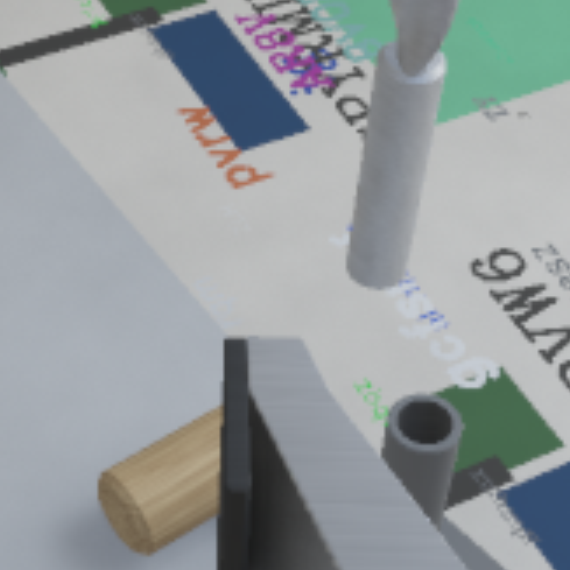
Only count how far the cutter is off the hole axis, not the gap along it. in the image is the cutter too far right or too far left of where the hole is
too far left

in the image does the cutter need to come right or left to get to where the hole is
right

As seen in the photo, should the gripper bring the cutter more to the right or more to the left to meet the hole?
It should bring it more to the right.
